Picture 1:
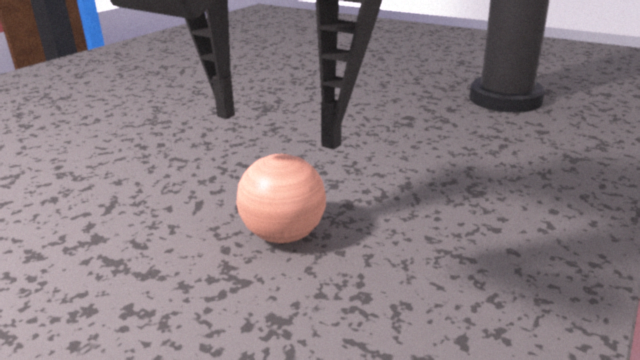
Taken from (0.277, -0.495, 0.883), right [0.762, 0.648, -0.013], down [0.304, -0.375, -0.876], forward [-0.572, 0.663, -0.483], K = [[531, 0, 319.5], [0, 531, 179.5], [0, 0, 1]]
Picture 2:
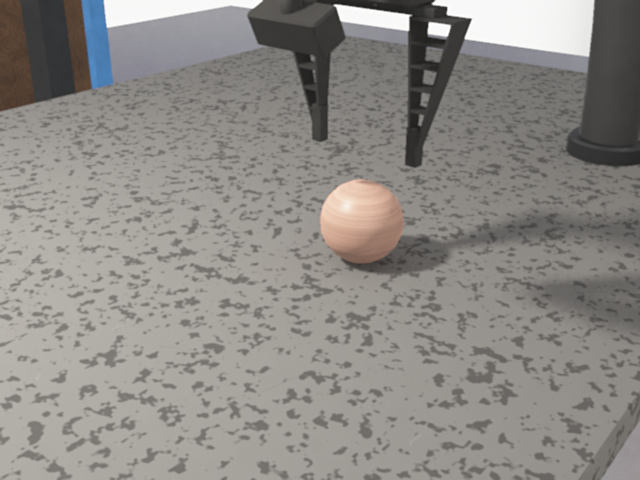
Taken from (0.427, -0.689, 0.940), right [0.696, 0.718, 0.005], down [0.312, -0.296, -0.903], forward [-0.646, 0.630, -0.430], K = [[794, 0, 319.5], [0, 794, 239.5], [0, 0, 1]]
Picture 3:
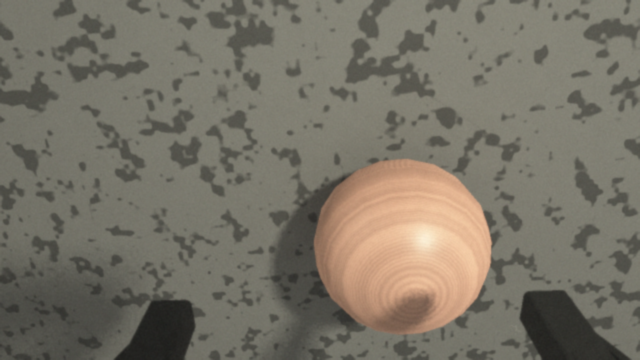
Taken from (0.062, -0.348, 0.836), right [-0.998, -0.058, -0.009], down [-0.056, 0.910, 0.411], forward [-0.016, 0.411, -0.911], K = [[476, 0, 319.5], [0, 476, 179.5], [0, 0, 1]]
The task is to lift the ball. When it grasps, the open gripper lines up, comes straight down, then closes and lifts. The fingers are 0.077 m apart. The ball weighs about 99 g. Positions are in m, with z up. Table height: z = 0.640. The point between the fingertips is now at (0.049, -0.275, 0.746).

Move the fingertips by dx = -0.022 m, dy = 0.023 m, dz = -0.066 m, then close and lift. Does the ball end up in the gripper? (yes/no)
yes

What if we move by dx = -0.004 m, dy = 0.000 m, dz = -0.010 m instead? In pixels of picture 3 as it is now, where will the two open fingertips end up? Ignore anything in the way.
(220, 287) and (521, 279)

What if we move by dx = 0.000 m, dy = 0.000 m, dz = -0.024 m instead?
(215, 256) and (488, 249)

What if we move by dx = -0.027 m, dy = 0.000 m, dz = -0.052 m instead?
(313, 214) and (543, 208)

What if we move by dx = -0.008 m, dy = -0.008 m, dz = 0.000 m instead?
(226, 288) and (563, 279)

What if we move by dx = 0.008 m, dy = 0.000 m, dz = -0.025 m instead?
(189, 253) and (460, 246)

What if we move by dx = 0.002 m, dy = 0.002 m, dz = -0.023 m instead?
(209, 266) and (482, 259)

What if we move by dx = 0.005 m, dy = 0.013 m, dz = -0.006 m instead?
(183, 337) and (481, 330)
